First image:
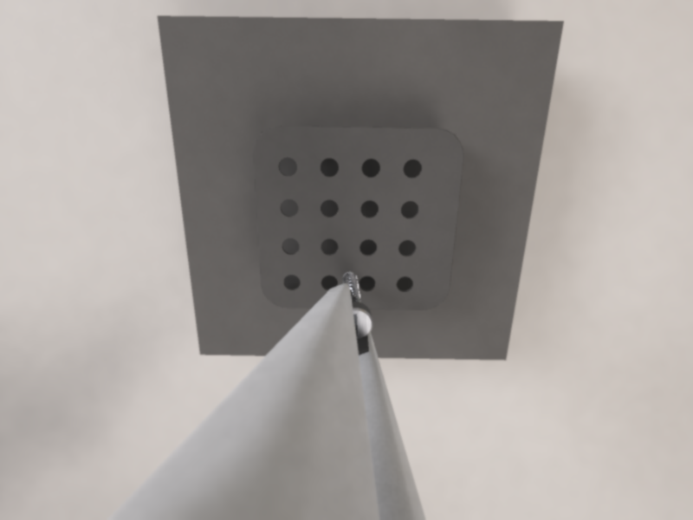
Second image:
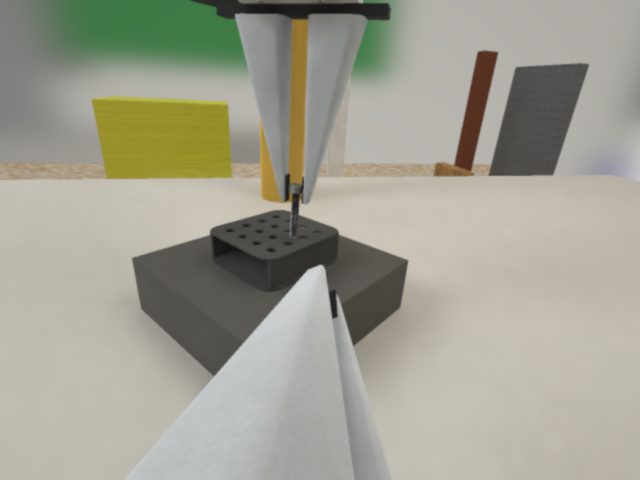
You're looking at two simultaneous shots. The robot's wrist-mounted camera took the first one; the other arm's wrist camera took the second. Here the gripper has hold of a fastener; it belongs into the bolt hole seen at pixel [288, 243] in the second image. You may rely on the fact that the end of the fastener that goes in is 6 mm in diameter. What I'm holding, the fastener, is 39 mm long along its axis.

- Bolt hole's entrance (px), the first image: [329, 283]
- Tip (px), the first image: [349, 278]
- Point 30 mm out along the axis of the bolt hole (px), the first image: [325, 316]
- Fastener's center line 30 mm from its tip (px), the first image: [353, 311]
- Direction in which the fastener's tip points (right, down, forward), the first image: [-0.04, -0.33, 0.94]
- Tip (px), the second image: [293, 236]
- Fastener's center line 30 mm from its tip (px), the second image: [295, 197]
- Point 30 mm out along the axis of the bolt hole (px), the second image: [288, 203]
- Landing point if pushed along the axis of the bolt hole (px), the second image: [293, 239]
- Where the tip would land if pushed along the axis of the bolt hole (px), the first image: [349, 276]
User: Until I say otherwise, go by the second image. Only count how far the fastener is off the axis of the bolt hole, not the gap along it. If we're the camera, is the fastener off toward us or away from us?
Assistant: away from us
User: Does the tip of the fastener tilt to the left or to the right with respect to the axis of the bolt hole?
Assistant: Left
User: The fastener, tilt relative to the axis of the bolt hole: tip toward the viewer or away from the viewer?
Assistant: Toward
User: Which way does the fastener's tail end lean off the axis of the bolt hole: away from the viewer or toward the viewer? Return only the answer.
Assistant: Away
